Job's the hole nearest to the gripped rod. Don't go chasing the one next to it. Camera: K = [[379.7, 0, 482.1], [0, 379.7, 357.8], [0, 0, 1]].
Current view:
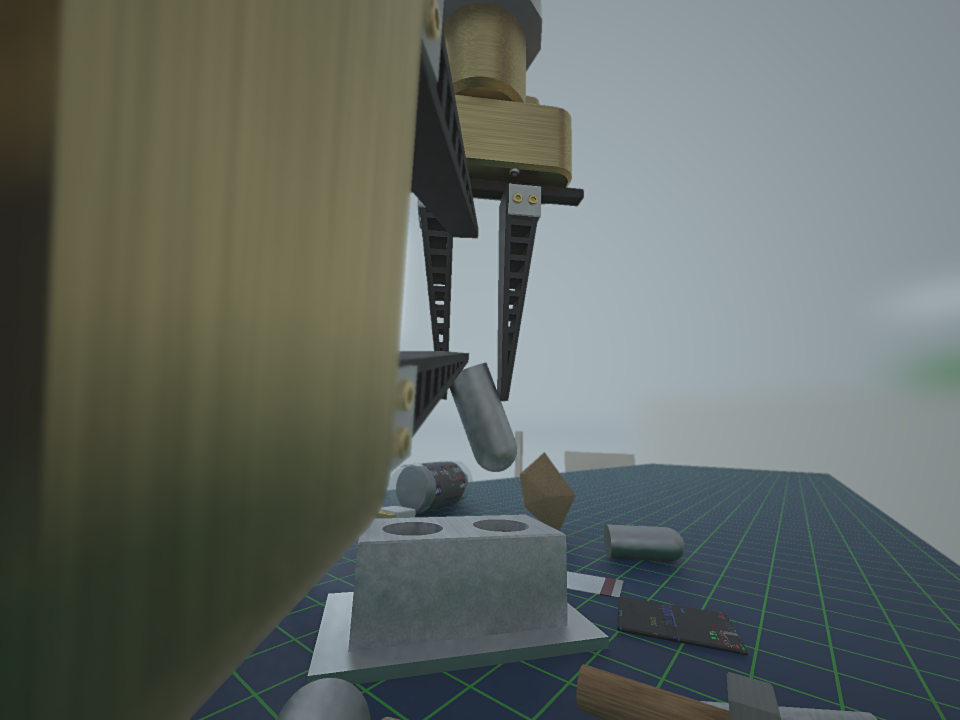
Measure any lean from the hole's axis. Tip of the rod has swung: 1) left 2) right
2

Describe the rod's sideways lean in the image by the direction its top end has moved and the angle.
Left, 22°

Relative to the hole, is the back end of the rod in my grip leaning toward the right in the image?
No

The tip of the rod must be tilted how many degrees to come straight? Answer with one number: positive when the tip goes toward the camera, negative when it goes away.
+8°

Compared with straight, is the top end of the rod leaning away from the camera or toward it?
Toward
